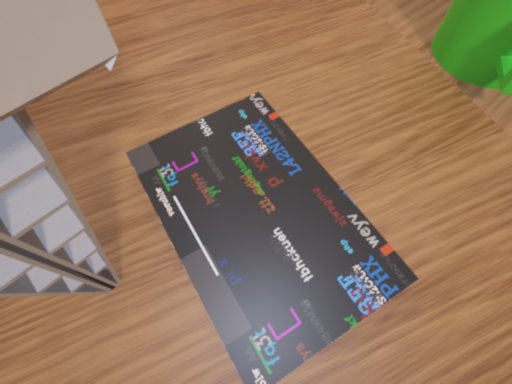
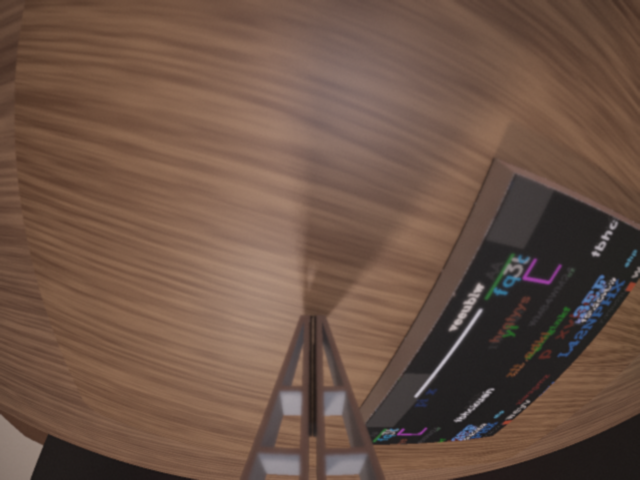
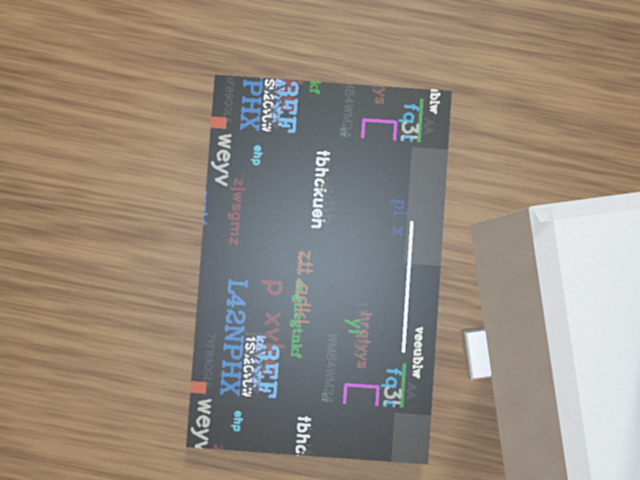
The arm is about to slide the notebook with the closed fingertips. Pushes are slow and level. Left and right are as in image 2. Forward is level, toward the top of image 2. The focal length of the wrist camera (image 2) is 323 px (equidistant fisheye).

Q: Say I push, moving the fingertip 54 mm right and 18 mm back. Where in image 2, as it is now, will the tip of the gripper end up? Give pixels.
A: [454, 349]

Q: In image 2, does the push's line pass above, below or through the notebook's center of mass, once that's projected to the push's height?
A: Through it

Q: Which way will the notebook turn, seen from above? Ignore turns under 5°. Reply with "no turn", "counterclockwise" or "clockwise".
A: no turn
